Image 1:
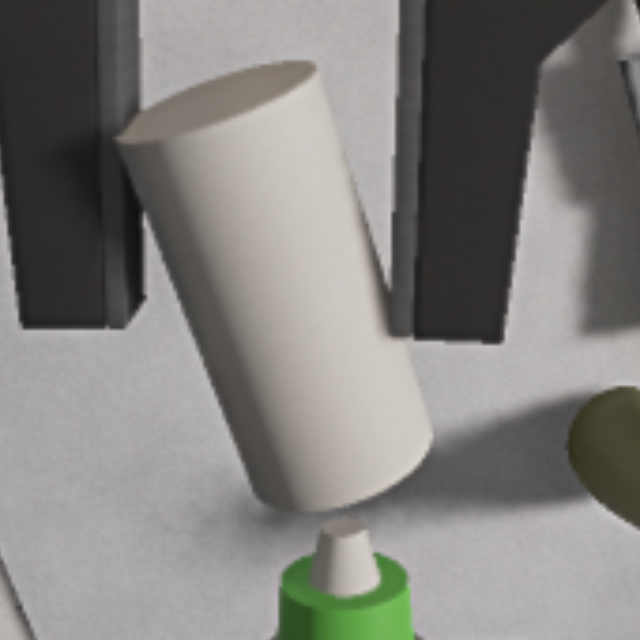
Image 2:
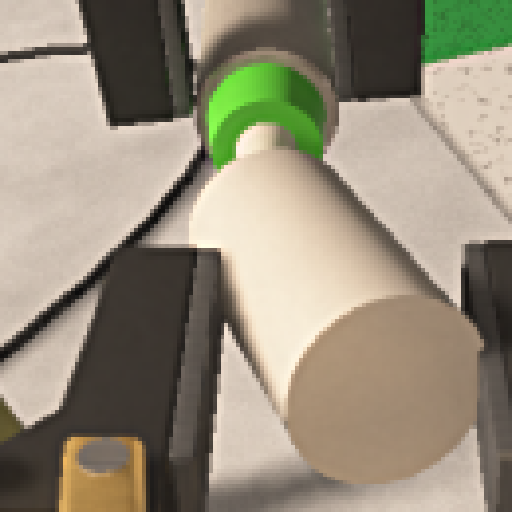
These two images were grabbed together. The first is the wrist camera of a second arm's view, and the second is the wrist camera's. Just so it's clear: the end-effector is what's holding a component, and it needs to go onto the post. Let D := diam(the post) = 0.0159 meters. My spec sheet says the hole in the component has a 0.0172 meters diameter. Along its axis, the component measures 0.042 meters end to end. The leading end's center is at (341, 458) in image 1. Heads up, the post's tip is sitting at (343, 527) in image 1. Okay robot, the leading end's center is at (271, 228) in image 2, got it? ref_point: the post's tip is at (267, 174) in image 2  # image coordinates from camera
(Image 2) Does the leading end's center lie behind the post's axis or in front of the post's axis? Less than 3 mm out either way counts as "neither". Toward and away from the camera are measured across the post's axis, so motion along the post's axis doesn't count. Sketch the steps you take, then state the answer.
Image 2: leading end at (271, 228), post at (267, 174)
Image 1: leading end at (341, 458), post at (343, 527)
Let g be the gap along the axis, d the offset away from image 2's camera, and s the offset to the right in image 2
s ≈ 0.3 mm
In image 2 it looks 6.4 mm out along the axis: 0.48 g + 0.88 d = 6.4
In image 1 it looks 7.5 mm out along the axis: 0.9 g + 0.44 d + 0.04 s = 7.5
Solving: g = 6.5 mm, d = 3.7 mm
So: behind
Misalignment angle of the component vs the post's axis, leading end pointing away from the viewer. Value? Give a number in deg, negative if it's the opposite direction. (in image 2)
+8
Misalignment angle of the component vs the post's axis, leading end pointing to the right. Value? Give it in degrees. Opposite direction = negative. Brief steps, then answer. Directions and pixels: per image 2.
Leading end at (271, 228)
30 mm back along its center line: (350, 338)
If it were straight, that would be at (274, 378)
The difference has a component of 76.3 px to the right
At about 9.73 px/mm, that's 76.3 / 9.73 = 7.8 mm
Its tail end leans asin(7.8 / 30) = 15° that way, so its leading end points to the left
So: -15
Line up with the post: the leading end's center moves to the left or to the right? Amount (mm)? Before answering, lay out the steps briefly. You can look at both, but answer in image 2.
Leading end at (271, 228), post at (267, 174)
Gap along the axis ≈ 6.5 mm
Pushed straight on, it lands at (270, 201)
Its miss has a component of 2.7 px to the right
Scale that way ≈ 8.04 px/mm
Offset = 2.7 / 8.04 = 0.3 mm
So: left, 0.3 mm
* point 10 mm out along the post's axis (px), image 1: (341, 441)
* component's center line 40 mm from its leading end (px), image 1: (221, 117)
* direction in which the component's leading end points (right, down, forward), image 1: [0.30, 0.78, 0.54]
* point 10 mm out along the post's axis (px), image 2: (268, 216)
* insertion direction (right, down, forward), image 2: [-0.05, -0.49, 0.87]
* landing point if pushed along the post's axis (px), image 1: (342, 512)
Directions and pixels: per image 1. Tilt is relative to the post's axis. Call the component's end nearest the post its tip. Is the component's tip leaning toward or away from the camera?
It's leaning away from the camera.
